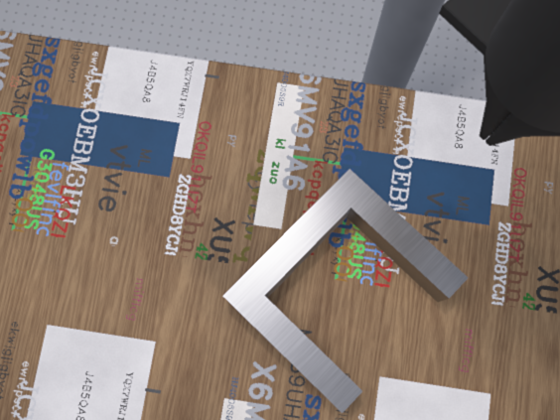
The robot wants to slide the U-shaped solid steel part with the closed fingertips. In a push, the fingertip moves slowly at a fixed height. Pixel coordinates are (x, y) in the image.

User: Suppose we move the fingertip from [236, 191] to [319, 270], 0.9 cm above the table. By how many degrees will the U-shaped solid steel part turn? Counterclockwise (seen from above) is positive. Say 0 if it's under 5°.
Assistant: 0
